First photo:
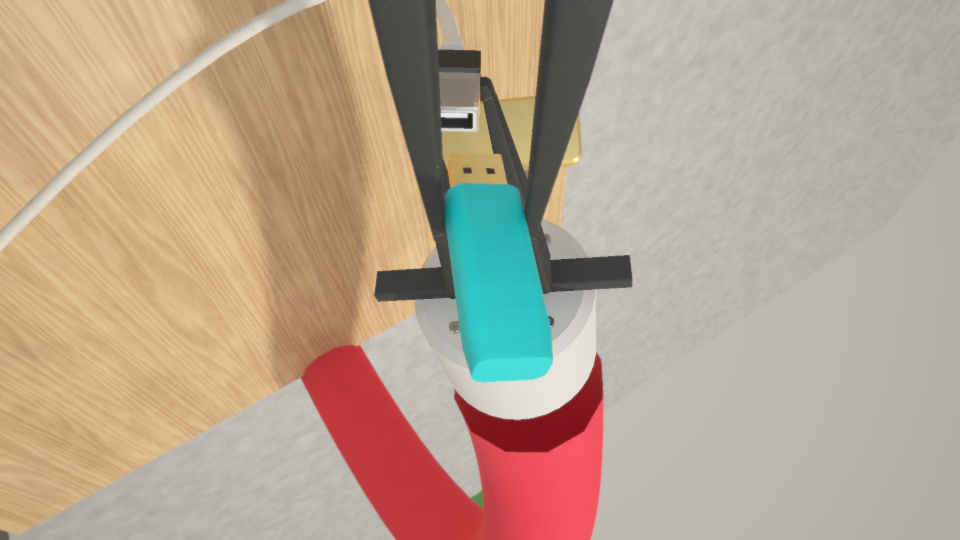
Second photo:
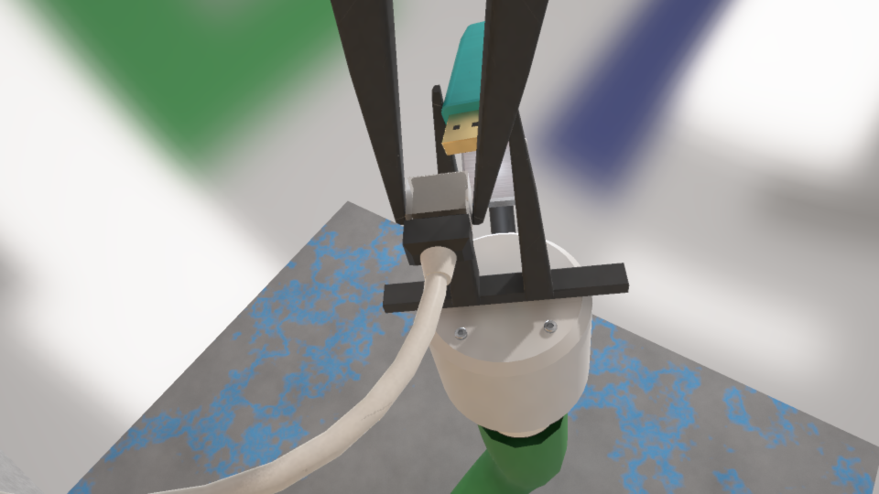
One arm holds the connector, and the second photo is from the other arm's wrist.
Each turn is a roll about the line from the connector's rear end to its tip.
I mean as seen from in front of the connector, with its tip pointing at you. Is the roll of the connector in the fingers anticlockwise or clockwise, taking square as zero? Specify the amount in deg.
anticlockwise, 10°
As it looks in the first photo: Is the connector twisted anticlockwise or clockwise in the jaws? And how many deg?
clockwise, 10°
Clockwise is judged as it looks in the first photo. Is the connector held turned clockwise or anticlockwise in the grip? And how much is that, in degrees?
clockwise, 10°
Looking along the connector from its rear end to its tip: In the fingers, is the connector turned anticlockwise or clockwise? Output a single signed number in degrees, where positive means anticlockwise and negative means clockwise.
-10
